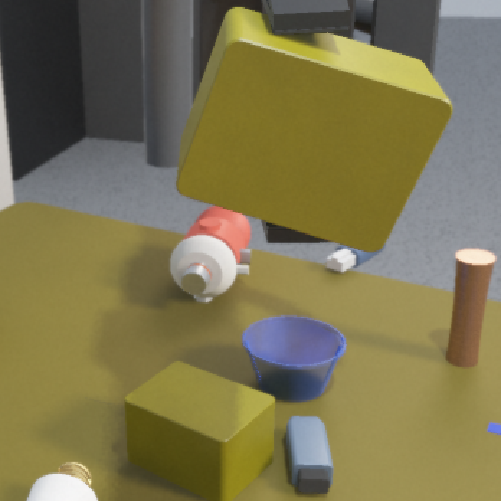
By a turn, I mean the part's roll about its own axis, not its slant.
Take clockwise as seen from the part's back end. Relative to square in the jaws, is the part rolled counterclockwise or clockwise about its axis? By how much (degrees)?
counterclockwise, 20°
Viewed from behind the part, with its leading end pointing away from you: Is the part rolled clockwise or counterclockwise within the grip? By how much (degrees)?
counterclockwise, 20°
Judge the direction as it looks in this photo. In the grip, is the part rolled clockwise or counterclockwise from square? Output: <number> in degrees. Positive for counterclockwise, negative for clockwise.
-20
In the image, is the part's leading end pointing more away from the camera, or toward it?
toward
